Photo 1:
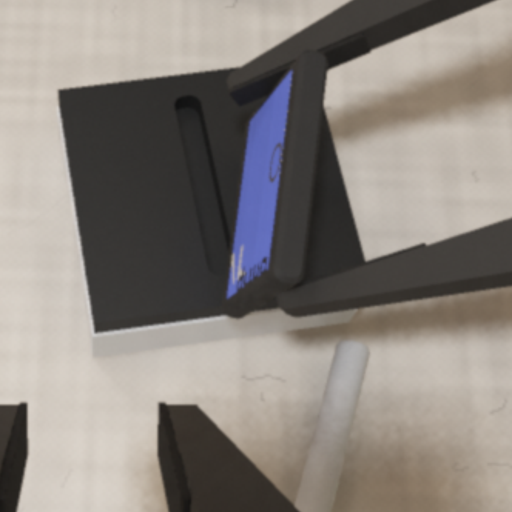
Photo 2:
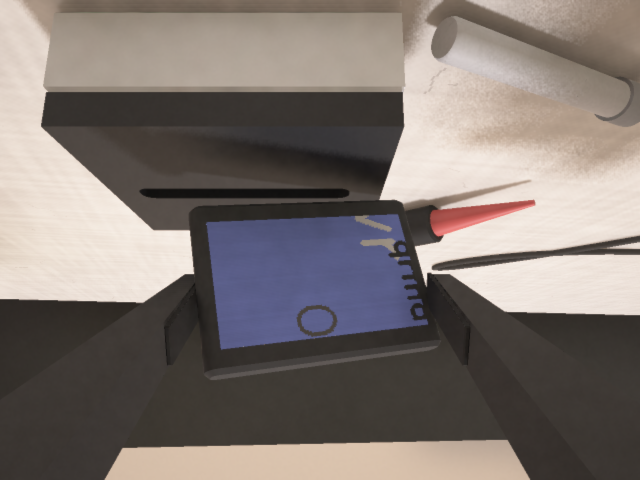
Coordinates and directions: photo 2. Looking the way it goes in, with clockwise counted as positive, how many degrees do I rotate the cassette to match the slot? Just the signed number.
-16

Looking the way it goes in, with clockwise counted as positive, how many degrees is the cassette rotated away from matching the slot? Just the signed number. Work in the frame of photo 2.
+16

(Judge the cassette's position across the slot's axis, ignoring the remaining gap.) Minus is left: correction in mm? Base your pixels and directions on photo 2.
-15 mm

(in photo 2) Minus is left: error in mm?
15 mm

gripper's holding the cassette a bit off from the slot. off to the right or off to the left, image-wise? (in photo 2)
to the right

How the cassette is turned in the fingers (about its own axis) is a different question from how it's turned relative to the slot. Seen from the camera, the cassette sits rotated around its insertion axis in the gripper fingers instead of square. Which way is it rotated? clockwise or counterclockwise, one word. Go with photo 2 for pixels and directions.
clockwise

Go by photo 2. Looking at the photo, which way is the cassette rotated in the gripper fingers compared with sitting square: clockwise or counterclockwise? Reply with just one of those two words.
clockwise

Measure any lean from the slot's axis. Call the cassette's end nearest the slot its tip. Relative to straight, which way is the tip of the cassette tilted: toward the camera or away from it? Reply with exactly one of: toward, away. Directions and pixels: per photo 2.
away

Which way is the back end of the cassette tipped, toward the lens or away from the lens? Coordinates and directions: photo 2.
Toward the lens

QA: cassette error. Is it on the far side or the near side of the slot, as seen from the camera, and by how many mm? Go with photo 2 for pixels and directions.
Near side, 9 mm

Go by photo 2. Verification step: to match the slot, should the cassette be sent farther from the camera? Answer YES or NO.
YES

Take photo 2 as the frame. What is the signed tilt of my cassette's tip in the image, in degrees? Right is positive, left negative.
-10°

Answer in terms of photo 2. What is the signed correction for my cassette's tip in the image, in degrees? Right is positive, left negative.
10°
